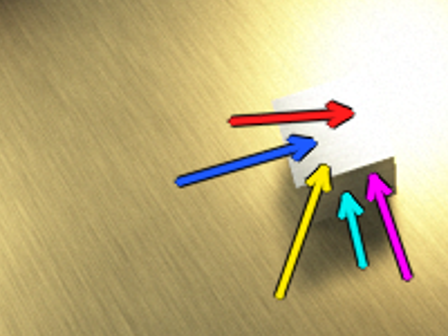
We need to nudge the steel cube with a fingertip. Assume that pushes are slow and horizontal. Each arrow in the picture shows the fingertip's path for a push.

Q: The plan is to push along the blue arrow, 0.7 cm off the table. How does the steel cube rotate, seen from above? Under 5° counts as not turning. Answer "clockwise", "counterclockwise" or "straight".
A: clockwise
